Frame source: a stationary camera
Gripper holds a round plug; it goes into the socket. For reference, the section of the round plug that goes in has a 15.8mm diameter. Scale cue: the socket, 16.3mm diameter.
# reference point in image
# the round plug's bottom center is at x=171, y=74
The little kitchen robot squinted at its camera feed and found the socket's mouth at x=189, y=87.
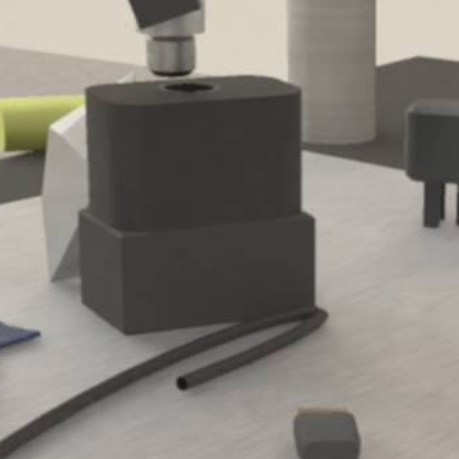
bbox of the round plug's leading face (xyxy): [154, 71, 189, 77]
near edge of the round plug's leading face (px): x=171, y=77
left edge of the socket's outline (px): x=163, y=87
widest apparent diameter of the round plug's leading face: 35 px
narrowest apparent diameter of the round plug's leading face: 6 px
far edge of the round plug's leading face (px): x=171, y=71
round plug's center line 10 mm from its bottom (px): x=170, y=43
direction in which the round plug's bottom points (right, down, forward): [-0.02, 0.93, 0.36]
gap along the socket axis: 4 mm
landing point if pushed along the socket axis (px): x=172, y=87
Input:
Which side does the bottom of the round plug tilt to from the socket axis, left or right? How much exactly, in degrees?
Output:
0 degrees
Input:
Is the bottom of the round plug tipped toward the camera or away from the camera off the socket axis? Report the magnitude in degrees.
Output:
0 degrees
